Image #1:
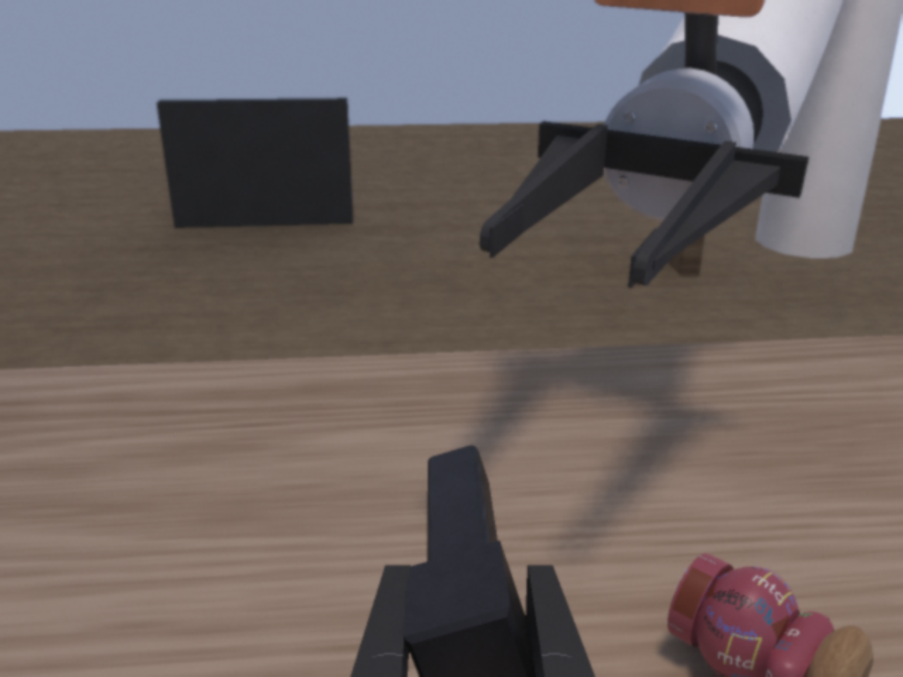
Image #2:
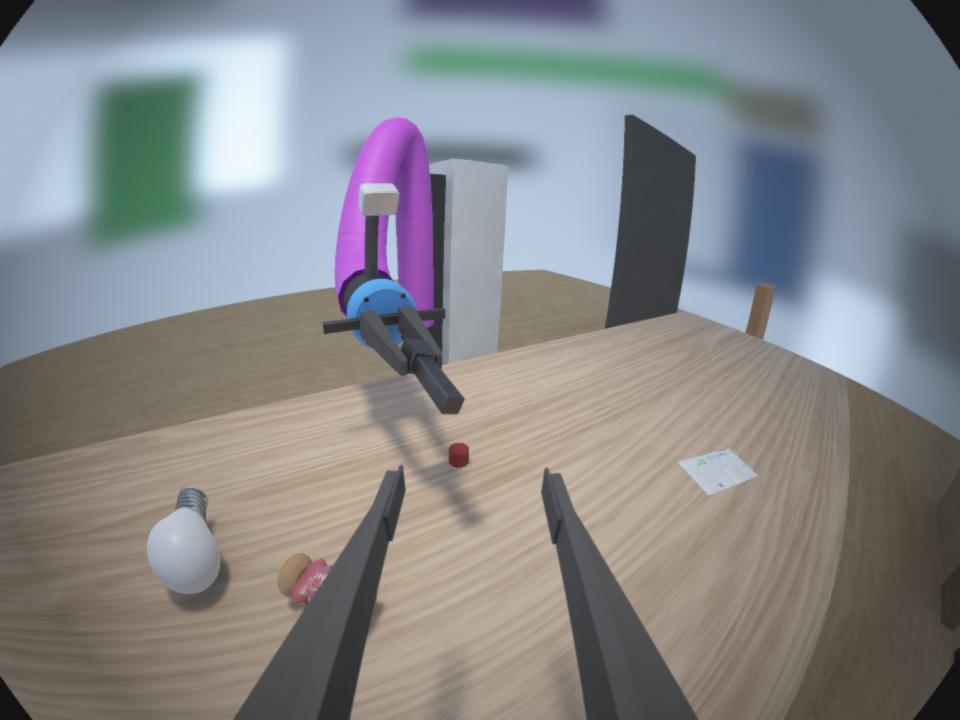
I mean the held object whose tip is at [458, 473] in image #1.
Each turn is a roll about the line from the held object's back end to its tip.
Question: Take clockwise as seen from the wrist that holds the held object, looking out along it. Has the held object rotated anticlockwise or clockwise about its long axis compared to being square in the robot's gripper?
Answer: anticlockwise

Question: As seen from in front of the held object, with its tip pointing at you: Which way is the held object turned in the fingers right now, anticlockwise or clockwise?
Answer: clockwise

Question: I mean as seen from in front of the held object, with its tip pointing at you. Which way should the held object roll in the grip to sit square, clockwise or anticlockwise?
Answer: anticlockwise

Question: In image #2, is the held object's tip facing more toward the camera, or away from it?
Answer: toward

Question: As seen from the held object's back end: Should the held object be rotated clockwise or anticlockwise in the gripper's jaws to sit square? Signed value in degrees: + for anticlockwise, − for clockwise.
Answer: -17
